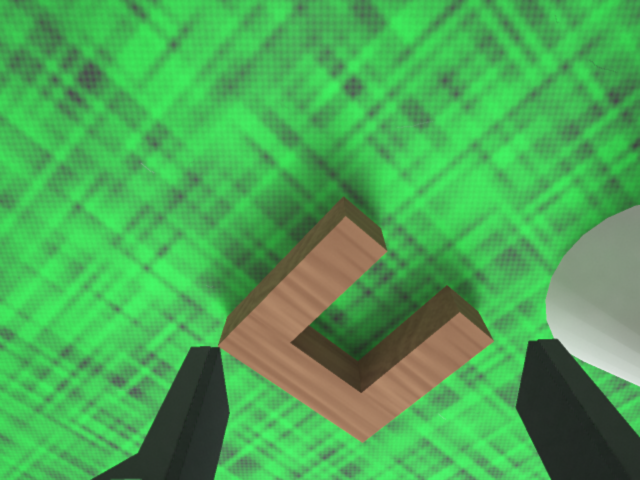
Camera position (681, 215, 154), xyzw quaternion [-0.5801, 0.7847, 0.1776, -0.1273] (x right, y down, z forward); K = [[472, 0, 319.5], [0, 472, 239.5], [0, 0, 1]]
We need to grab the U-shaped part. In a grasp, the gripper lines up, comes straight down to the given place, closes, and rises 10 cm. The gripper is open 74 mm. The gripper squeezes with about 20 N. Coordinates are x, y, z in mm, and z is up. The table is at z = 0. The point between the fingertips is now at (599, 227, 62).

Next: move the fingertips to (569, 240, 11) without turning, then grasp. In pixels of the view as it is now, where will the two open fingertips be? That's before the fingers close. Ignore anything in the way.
(249, 353) and (444, 349)

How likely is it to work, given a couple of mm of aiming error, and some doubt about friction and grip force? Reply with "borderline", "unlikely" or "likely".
unlikely
